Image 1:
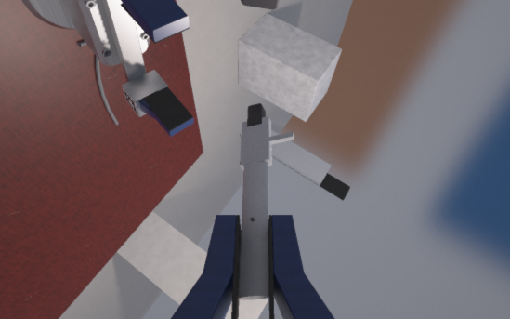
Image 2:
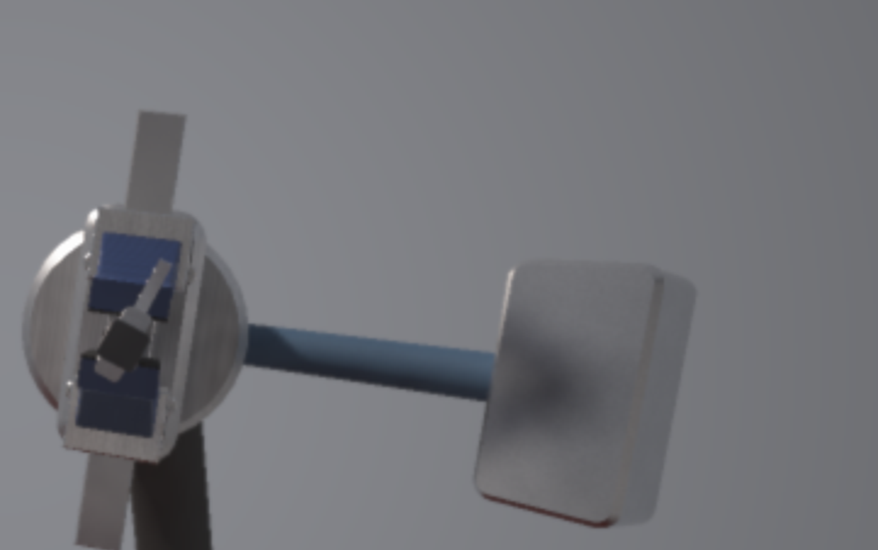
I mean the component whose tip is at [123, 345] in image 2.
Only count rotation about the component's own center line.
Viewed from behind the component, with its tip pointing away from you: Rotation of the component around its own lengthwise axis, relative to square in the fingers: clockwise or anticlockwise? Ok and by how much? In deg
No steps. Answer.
Anticlockwise, 20°

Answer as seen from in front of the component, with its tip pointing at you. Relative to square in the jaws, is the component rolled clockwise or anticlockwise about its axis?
Clockwise

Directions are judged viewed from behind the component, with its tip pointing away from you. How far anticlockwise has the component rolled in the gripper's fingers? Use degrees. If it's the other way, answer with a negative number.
20
